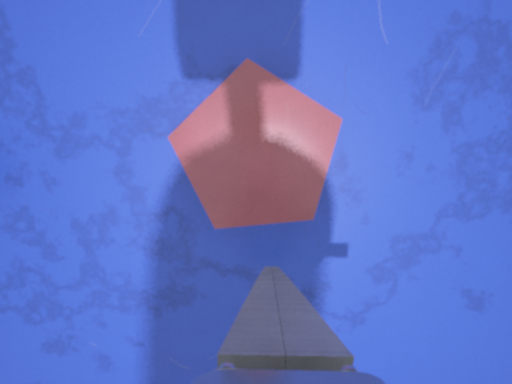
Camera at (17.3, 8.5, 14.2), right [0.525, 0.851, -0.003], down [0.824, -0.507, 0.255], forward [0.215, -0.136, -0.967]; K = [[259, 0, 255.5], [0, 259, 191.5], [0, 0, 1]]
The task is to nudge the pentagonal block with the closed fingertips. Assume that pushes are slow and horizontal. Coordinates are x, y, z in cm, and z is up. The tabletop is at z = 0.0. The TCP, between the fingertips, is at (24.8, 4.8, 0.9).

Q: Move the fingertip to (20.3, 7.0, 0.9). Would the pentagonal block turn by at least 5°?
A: No.
